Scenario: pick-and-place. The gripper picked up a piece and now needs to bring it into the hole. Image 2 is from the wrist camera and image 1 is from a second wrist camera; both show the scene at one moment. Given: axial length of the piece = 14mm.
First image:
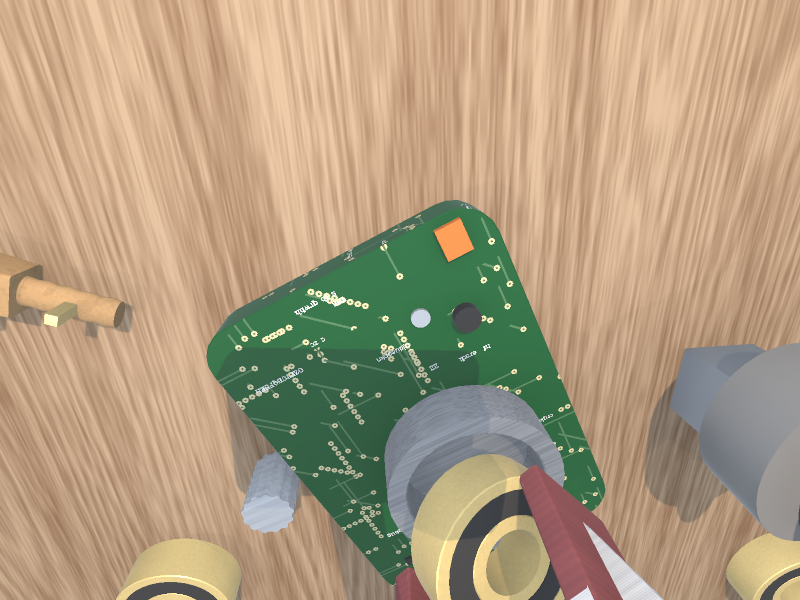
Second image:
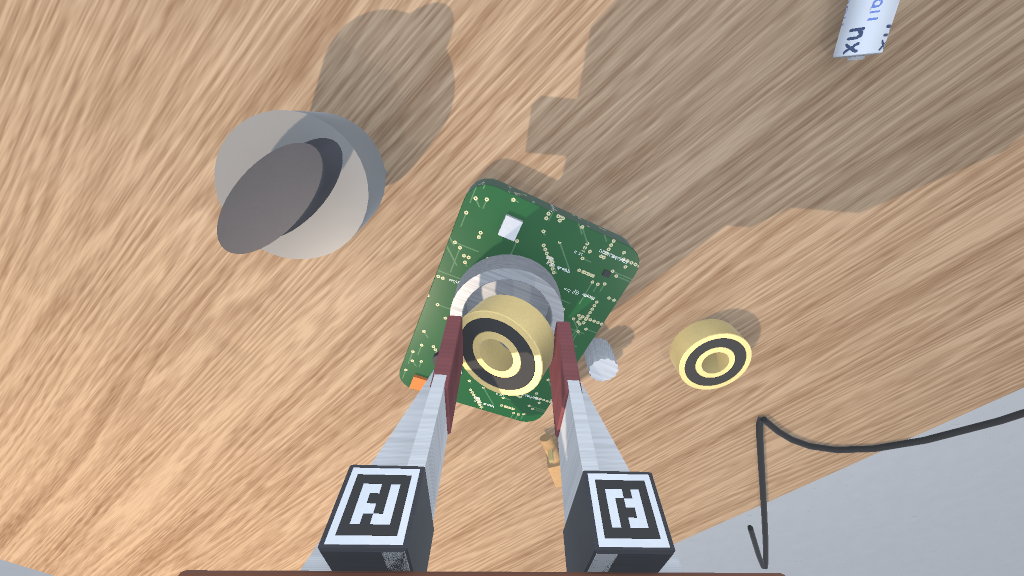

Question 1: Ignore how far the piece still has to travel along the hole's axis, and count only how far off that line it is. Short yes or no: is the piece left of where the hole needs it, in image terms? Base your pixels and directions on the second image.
No
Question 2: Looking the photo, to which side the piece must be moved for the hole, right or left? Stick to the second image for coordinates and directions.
Left
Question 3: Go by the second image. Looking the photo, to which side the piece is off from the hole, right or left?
Right
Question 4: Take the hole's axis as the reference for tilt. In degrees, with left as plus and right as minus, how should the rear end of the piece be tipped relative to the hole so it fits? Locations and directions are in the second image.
-26°
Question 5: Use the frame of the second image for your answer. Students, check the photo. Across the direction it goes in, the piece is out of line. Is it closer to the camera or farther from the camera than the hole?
Farther
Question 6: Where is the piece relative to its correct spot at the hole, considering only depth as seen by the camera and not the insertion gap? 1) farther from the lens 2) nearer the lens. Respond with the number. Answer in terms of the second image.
1
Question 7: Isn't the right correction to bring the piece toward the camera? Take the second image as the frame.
Yes
